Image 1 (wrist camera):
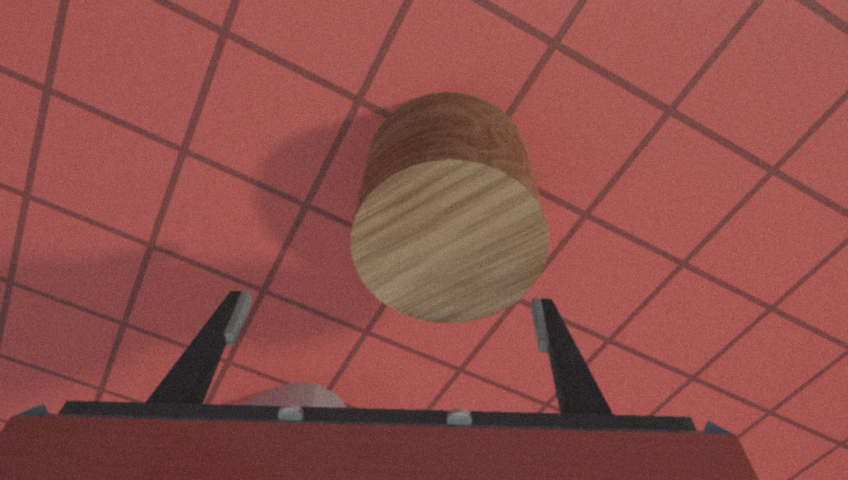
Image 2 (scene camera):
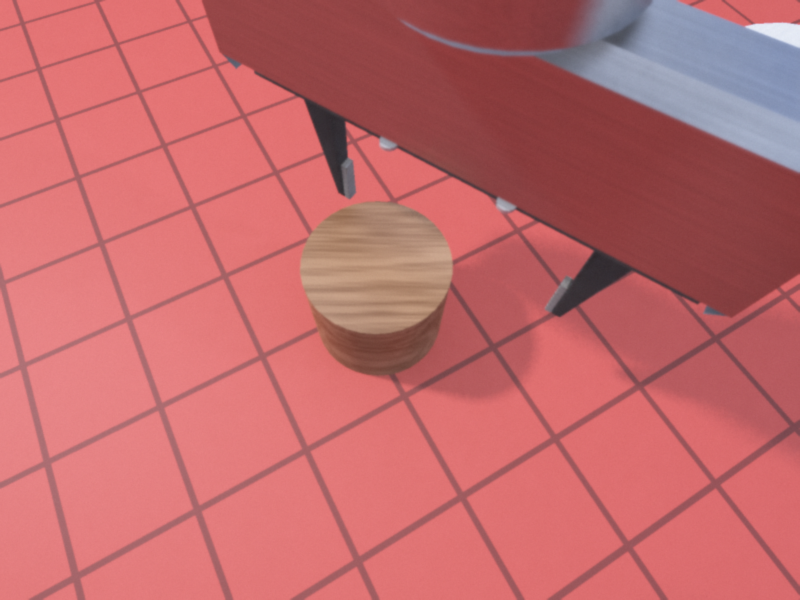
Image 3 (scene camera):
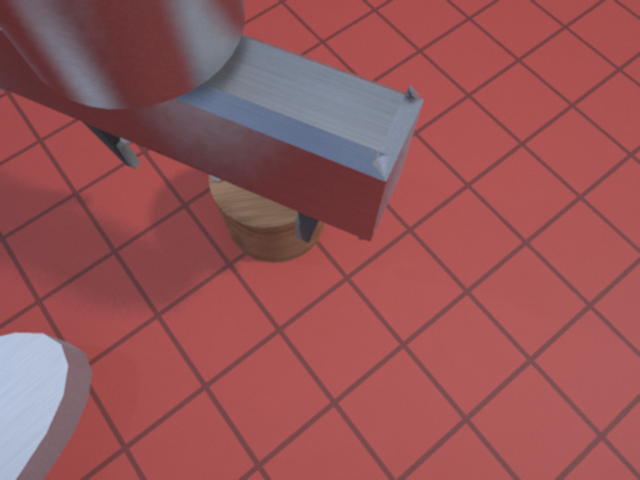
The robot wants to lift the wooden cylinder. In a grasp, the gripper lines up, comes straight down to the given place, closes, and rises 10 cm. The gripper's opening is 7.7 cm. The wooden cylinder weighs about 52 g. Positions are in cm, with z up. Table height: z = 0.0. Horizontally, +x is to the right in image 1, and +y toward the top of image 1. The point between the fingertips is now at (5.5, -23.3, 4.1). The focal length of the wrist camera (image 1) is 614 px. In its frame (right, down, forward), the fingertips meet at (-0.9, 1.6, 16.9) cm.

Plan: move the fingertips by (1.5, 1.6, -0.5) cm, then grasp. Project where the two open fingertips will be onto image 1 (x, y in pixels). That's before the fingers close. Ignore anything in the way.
(301, 237) and (590, 244)

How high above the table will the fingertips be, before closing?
3.6 cm

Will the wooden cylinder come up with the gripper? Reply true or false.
true
